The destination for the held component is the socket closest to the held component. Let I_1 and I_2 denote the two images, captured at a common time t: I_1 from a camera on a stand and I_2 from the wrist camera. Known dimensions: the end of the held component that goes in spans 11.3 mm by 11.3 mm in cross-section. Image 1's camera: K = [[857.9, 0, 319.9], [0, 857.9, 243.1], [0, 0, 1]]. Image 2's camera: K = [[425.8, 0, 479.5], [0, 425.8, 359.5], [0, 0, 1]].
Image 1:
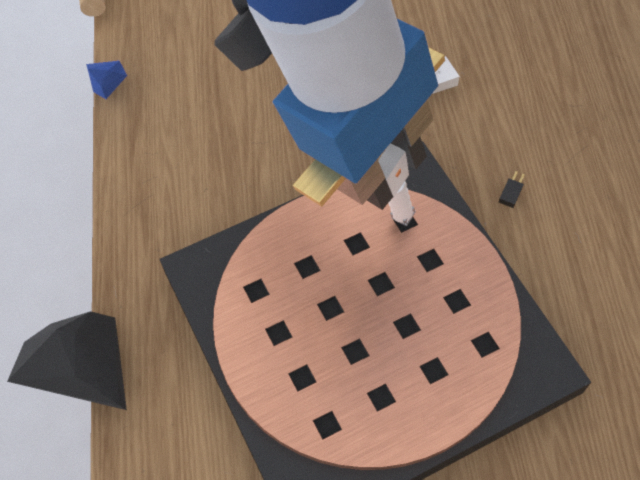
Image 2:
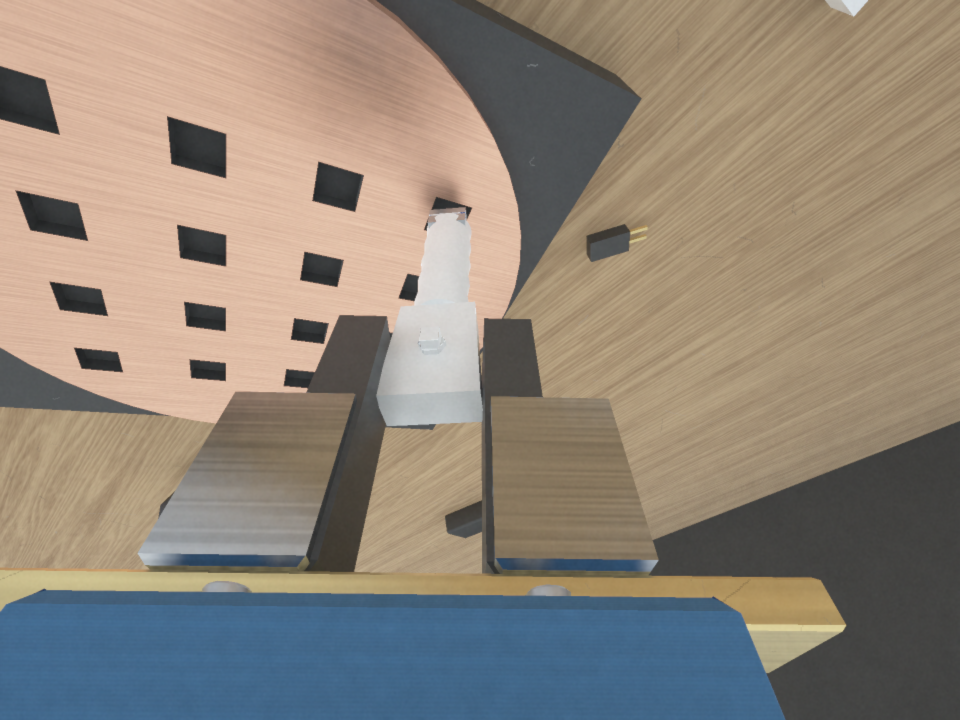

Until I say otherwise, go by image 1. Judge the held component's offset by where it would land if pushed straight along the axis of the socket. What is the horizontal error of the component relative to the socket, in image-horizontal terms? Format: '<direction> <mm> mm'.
left 1.3 mm

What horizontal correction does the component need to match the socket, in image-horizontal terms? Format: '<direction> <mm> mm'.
right 1.3 mm

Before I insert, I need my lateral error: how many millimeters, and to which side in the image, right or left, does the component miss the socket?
1.3 mm, left

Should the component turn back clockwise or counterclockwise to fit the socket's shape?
clockwise

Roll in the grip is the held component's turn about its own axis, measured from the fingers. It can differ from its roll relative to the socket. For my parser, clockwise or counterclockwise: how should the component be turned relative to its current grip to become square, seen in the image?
clockwise

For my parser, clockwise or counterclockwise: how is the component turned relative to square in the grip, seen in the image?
counterclockwise

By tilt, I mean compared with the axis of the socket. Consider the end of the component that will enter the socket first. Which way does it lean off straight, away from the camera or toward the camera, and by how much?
Away from the camera, 7°

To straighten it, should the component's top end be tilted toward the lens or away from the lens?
Away from the lens, 7 degrees.

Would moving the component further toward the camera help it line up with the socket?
Yes

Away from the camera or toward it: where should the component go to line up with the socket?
Toward it

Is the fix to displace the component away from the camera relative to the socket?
No

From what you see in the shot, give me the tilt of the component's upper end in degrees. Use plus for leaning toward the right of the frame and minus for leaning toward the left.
-10°
